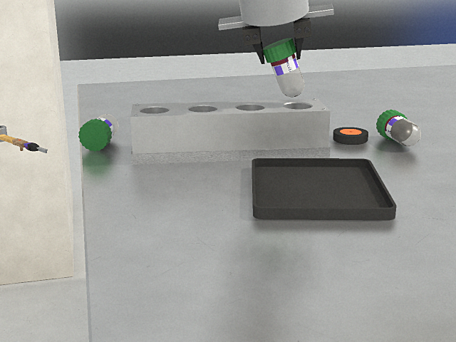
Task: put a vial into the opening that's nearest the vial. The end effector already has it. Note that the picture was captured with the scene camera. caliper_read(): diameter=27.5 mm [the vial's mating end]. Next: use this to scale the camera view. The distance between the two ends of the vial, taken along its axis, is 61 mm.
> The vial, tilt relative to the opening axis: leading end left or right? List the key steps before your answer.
Leading end at [296, 96]
50 mm back along its center line: [280, 53]
If it were straight, that would be at [297, 50]
The difference has a component of 16.9 px left
At about 0.93 px/mm, that's 16.9 / 0.93 = 18.2 mm
Its back end leans asin(18.2 / 50) = 21° that way, so its leading end points right
=> Right
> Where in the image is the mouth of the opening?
[297, 105]
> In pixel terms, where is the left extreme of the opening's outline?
[283, 105]
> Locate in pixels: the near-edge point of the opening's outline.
[297, 109]
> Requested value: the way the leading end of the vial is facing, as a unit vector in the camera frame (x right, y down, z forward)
[0.37, 0.89, 0.28]
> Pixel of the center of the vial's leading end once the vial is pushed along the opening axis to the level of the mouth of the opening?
[295, 105]
